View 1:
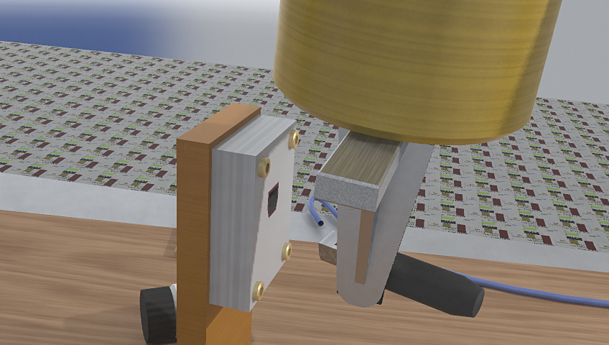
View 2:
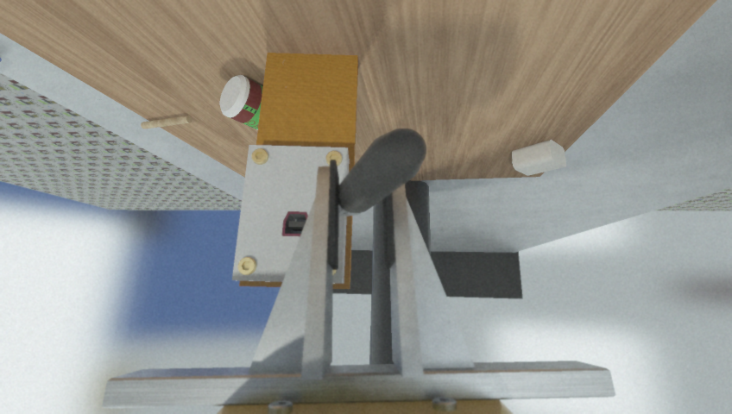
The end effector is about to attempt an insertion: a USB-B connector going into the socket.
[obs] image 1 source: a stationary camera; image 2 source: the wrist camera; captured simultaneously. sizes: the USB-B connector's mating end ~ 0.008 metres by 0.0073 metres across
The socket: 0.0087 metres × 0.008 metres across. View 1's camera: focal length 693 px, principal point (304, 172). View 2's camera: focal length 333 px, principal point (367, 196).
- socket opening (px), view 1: (272, 200)
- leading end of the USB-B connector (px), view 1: (325, 245)
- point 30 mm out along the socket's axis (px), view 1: (358, 215)
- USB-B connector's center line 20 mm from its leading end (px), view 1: (382, 267)
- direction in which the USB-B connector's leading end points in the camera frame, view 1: [-0.83, -0.27, 0.49]
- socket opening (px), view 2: (296, 223)
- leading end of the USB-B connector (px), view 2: (345, 205)
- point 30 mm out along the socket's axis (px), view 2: (278, 206)
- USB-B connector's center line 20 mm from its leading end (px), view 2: (362, 188)
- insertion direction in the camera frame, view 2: [-0.01, 0.26, 0.97]
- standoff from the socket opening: 24.4 mm
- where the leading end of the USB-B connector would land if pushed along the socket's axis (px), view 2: (348, 219)
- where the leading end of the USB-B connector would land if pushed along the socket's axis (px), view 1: (251, 231)

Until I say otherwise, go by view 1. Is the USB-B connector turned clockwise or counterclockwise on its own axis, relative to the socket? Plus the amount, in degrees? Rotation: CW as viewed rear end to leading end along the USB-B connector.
10° counterclockwise

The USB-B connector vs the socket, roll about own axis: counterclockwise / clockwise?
counterclockwise

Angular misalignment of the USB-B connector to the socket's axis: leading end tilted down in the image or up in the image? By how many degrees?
8° up

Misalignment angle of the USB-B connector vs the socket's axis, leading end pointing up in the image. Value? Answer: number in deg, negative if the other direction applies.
8

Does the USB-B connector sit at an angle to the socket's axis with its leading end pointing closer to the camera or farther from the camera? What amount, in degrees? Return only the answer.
15° farther

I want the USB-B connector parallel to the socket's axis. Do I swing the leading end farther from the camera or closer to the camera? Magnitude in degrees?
15° closer

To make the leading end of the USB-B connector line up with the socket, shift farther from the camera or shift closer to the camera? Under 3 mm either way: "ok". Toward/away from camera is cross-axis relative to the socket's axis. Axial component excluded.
farther

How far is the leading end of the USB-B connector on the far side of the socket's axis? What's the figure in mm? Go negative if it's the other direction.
-17.5

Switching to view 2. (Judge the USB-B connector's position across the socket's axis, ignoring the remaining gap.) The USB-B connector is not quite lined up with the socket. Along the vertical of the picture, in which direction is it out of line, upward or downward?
Upward
